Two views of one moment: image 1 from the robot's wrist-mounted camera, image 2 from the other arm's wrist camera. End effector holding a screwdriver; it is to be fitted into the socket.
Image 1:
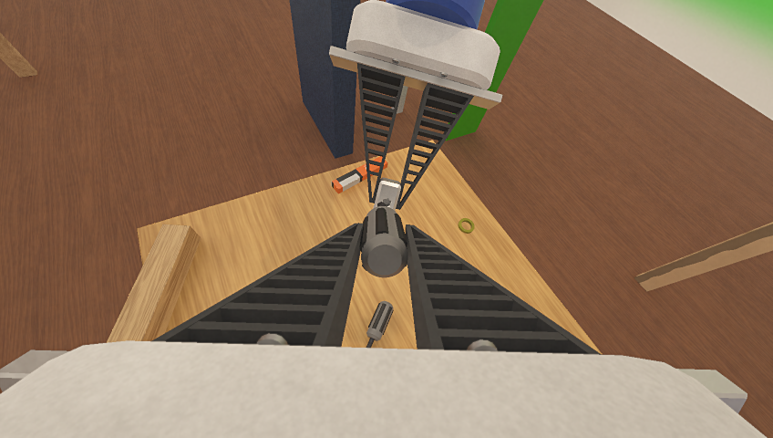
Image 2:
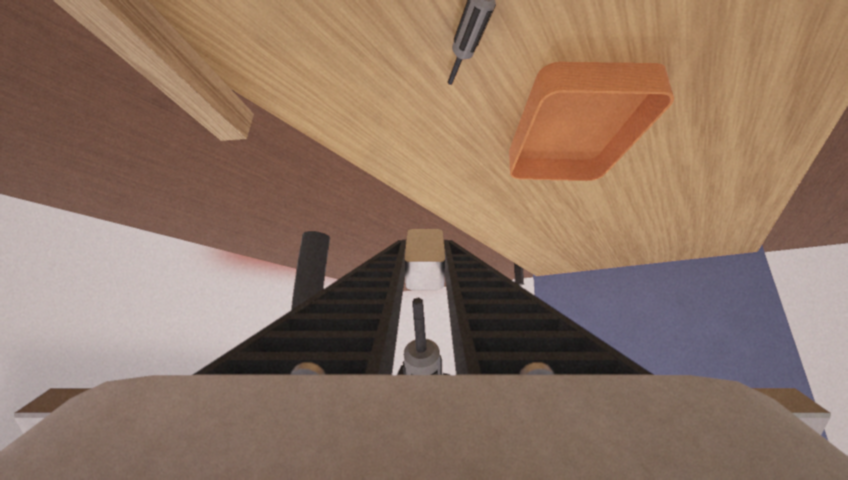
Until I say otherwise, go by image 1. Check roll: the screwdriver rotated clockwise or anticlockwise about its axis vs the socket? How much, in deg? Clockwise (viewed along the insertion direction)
Unclear from this view: probably between 7° clockwise and 23° anticlockwise. A closer look or another angle would help.
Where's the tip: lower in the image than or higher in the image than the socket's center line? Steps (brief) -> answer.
Tip at (381, 205), socket at (386, 202)
Gap along the axis ≈ 15.8 mm
Pushed straight in, it lands at (381, 199)
Its miss has a component of 3.1 px toward the top of the picture
Scale that way ≈ 1.3 px/mm
Offset = 3.1 / 1.3 = 2.4 mm
Answer: higher
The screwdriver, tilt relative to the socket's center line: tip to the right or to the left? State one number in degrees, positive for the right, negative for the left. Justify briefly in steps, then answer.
Tip at (381, 205)
50 mm back along its center line: (382, 231)
If it were straight, that would be at (378, 230)
The difference has a component of 4.2 px to the right
At about 1.9 px/mm, that's 4.2 / 1.9 = 2.2 mm
Its rear end leans asin(2.2 / 50) = 3° that way, so its tip points to the left
Answer: -3
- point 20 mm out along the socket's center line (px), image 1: (386, 210)
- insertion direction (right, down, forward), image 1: [0.00, -0.32, 0.95]
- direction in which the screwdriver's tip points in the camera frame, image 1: [-0.04, -0.33, 0.94]
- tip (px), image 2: (417, 300)
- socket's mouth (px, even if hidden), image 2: (426, 272)
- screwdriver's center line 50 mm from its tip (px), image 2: (422, 368)
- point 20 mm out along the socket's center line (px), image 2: (426, 305)
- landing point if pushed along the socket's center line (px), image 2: (417, 274)
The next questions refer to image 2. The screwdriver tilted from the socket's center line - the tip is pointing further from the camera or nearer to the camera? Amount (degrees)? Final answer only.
0°
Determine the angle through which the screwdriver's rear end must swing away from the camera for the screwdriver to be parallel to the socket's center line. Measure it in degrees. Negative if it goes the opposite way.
0
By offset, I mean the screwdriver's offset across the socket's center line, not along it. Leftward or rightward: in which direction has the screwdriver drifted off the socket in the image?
Leftward
